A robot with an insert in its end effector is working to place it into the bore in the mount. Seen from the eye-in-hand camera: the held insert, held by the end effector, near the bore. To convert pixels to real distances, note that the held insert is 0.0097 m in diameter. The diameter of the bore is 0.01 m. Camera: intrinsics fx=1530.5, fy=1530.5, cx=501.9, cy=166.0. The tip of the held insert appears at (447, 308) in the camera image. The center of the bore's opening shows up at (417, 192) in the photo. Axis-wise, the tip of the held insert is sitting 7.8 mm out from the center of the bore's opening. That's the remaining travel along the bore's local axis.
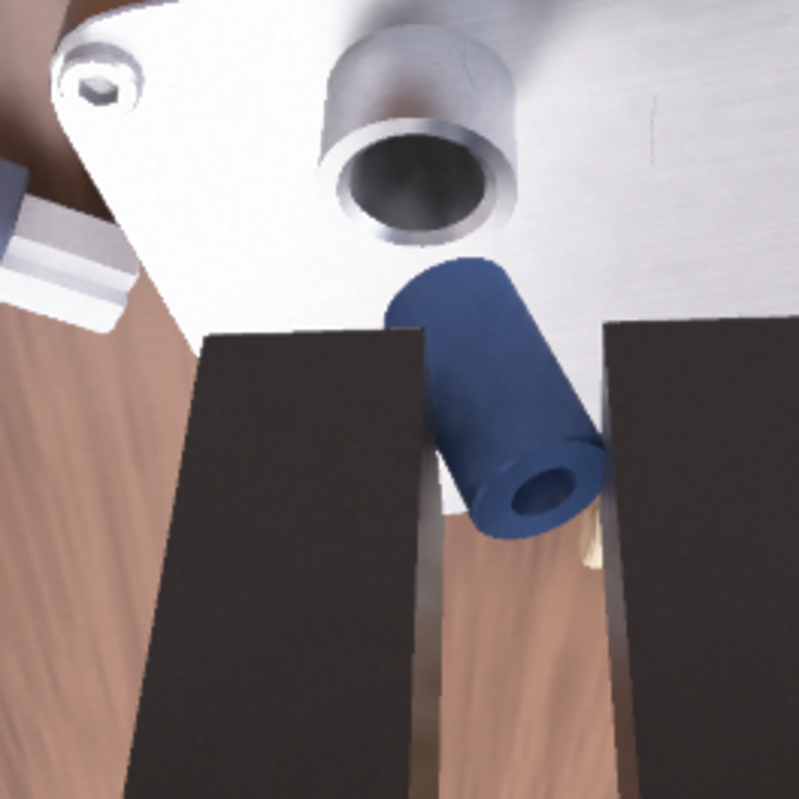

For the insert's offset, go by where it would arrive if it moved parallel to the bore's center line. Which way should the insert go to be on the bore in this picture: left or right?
left
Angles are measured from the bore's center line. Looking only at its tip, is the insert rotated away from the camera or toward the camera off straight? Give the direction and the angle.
Away from the camera, 2.2°
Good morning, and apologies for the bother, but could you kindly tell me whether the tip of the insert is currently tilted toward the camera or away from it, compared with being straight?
Away
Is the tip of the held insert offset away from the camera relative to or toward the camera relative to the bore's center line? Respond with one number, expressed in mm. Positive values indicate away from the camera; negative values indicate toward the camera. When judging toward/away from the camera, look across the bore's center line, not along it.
4
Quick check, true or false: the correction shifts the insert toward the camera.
True
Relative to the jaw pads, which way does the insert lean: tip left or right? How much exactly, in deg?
left, 22.2°
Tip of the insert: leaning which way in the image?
Left
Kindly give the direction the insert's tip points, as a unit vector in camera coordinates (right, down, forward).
[-0.39, -0.63, 0.67]
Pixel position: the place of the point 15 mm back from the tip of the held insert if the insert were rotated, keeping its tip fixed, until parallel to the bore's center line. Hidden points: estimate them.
(444, 489)
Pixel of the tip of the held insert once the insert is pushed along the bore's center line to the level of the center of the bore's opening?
(449, 227)
